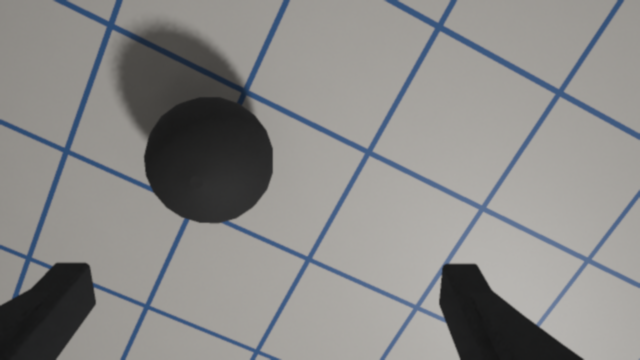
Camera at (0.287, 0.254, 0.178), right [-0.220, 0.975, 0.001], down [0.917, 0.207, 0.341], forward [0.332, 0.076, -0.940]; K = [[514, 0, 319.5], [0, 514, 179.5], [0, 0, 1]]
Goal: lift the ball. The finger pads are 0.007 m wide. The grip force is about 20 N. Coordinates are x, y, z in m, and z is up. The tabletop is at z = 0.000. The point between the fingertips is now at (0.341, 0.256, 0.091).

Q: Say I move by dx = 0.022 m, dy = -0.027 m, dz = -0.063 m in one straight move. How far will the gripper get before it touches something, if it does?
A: All the way

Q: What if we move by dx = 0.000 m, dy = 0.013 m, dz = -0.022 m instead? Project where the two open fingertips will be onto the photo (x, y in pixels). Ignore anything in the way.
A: (188, 244) and (471, 244)
